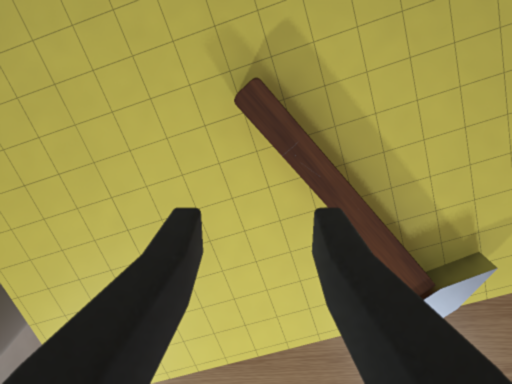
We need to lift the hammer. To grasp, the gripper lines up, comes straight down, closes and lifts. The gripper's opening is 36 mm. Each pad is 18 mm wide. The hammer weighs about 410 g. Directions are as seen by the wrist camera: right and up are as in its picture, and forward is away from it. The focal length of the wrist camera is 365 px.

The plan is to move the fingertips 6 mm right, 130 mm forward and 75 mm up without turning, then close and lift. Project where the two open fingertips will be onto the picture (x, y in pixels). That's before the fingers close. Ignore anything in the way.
[239, 101] and [292, 101]

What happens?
A finger hits the hammer on the way in.
